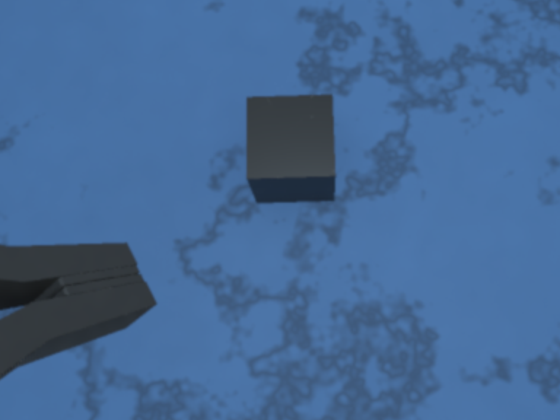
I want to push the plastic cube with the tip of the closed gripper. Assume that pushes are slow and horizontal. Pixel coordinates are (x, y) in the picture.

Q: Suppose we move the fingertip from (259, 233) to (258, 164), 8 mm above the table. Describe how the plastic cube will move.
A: It slides, and turns clockwise by about 40° (seen from above).

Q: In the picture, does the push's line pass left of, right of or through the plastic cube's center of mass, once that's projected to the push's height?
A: Left of it

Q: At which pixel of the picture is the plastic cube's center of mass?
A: (292, 151)

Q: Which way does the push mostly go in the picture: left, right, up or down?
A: up
